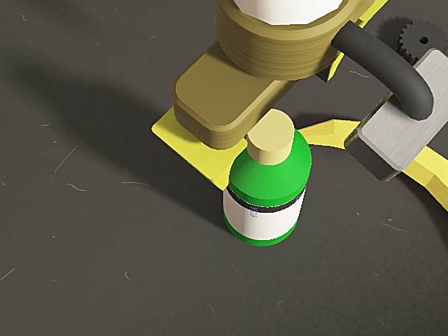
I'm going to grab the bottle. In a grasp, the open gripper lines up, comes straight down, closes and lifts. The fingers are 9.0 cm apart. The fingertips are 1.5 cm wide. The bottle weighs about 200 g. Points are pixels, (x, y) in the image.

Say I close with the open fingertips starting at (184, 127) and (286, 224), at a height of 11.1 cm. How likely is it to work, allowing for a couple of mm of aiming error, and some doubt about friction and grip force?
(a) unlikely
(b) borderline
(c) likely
a
